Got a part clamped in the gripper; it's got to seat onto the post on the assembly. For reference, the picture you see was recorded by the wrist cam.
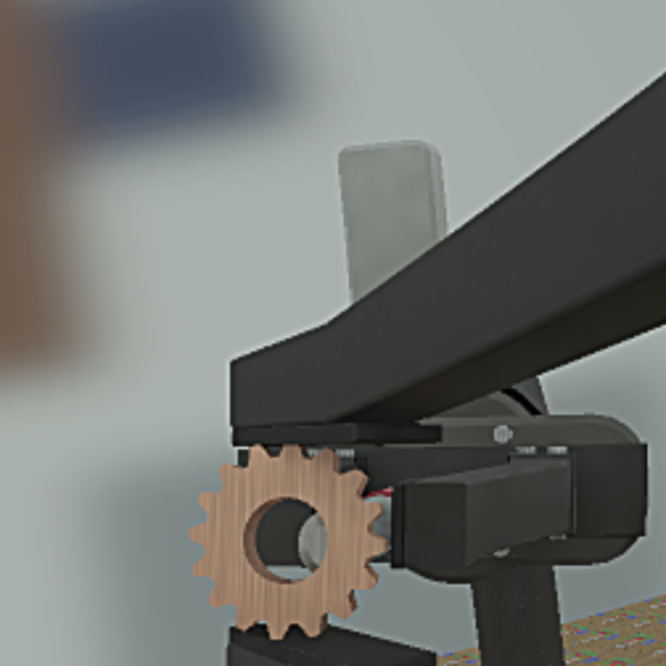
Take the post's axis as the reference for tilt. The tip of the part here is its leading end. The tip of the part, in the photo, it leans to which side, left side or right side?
left
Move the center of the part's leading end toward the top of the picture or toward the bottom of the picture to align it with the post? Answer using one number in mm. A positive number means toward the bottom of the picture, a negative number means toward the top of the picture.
1
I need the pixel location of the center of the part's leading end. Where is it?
(294,538)
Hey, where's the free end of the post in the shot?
(329,545)
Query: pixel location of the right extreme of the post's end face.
(351,546)
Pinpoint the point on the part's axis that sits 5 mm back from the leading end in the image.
(288,539)
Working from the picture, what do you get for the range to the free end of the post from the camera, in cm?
12.5 cm
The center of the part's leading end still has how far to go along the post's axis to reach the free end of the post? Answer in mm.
Unclear when looking along the axis: roughly 0 to 13 mm. A side view would settle it.
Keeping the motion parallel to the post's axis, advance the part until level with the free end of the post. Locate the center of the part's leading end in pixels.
(299,537)
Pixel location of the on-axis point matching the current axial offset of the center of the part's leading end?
(325,547)
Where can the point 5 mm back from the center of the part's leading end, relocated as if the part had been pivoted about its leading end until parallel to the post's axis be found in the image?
(284,542)
